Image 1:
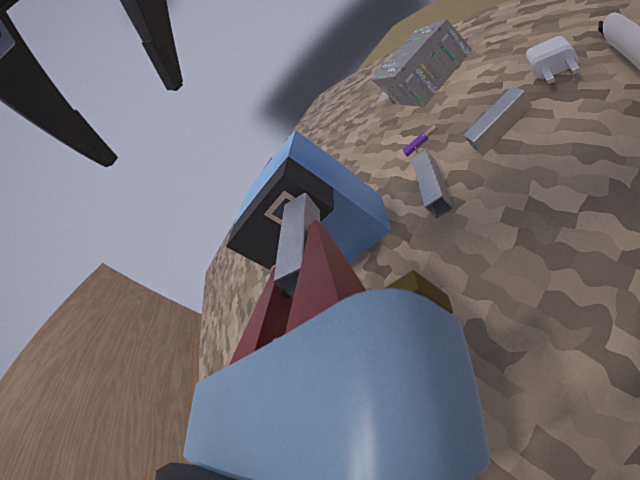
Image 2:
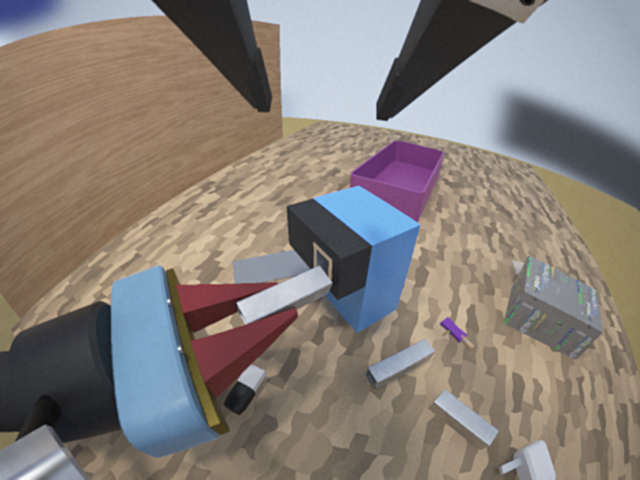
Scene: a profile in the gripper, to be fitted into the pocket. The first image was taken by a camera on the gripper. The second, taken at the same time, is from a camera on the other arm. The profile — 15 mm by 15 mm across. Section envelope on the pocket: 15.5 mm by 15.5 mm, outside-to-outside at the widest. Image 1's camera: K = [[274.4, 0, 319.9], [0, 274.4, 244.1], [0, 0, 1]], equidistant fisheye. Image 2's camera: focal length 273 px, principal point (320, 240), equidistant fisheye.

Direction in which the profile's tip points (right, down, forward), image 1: [-0.02, -0.66, 0.75]
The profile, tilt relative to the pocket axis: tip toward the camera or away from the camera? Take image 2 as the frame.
Away
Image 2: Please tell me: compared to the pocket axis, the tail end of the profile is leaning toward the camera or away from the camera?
Toward
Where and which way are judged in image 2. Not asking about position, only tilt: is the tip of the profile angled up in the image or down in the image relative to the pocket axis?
Up
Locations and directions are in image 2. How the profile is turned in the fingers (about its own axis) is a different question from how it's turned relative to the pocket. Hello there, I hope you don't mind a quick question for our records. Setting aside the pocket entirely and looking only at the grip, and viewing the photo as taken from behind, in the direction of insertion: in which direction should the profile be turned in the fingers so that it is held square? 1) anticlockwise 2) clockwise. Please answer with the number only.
1
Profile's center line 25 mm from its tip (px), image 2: (289, 296)
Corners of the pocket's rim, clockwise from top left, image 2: (316, 248), (328, 261), (328, 278), (316, 265)
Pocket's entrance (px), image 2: (322, 263)
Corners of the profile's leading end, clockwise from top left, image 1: (283, 205), (305, 192), (320, 211), (299, 222)
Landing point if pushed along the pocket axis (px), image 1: (303, 201)
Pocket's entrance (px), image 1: (288, 212)
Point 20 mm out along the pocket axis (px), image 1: (285, 234)
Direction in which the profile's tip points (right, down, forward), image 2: [0.82, -0.34, 0.47]
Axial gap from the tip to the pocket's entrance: 6.9 mm
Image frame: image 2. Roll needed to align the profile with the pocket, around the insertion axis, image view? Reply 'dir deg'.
ccw 17.0
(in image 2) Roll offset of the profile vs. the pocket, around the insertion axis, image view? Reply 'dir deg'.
cw 17.0
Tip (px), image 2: (323, 280)
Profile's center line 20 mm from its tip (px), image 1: (300, 230)
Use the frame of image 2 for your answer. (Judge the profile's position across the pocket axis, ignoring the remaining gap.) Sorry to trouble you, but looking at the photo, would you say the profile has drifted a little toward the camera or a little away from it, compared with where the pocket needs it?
toward
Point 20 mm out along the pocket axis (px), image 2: (295, 274)
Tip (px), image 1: (302, 208)
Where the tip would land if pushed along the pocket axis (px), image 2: (332, 276)
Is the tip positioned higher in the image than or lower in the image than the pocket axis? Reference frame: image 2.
Lower
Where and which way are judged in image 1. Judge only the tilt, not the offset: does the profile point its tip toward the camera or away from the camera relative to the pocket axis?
Away
